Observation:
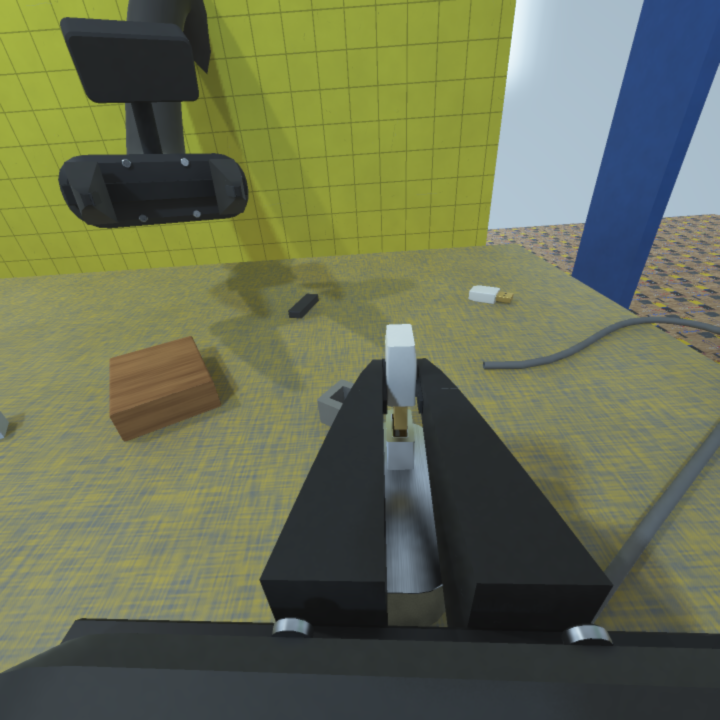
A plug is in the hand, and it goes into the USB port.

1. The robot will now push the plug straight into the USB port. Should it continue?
Yes. It's lined up and straight, so guide it straight in.
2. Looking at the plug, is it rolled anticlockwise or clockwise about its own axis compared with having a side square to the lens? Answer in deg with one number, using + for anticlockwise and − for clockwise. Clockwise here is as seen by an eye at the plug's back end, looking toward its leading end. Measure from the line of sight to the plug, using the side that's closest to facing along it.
3
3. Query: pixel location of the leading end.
(400, 418)
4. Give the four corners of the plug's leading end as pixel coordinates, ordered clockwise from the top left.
(393, 407), (405, 407), (407, 429), (394, 430)
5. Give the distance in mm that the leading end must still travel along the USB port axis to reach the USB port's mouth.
3.0 mm
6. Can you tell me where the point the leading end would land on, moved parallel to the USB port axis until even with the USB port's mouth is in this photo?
(400, 424)
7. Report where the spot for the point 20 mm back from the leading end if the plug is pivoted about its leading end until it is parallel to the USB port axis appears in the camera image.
(400, 372)
